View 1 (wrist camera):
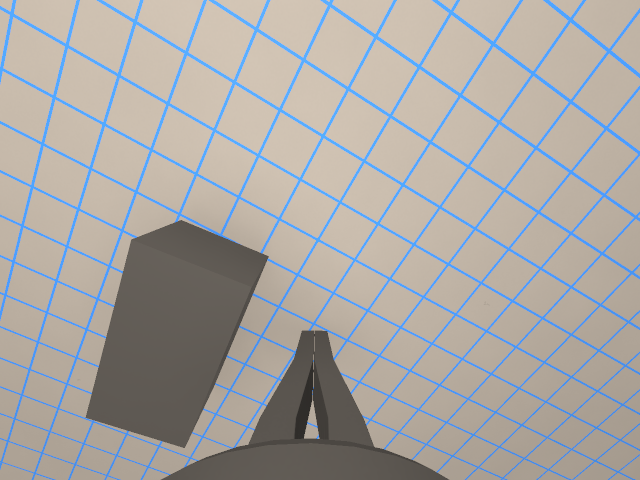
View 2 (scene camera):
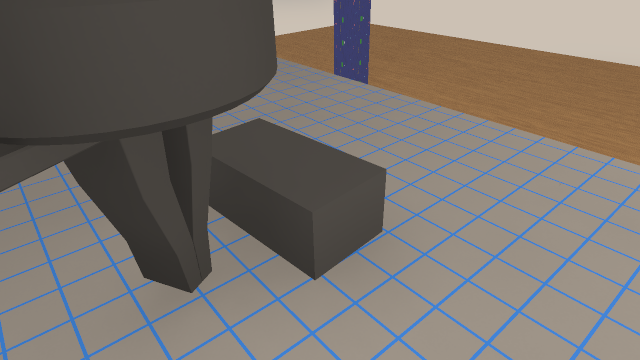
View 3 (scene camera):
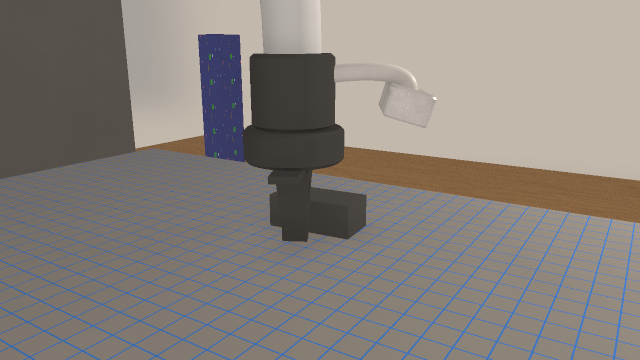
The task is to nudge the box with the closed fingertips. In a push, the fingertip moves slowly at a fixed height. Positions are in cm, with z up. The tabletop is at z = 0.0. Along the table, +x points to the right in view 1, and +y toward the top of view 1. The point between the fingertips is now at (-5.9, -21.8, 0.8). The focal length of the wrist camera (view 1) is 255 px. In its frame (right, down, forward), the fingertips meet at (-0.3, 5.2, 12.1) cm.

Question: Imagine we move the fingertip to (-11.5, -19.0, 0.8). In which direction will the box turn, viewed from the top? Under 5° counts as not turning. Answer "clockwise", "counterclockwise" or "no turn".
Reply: counterclockwise

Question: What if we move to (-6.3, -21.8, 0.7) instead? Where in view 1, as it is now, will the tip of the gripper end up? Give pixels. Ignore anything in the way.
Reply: (307, 348)

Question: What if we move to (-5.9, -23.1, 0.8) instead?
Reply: (315, 371)

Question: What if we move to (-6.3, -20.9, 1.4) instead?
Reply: (306, 341)
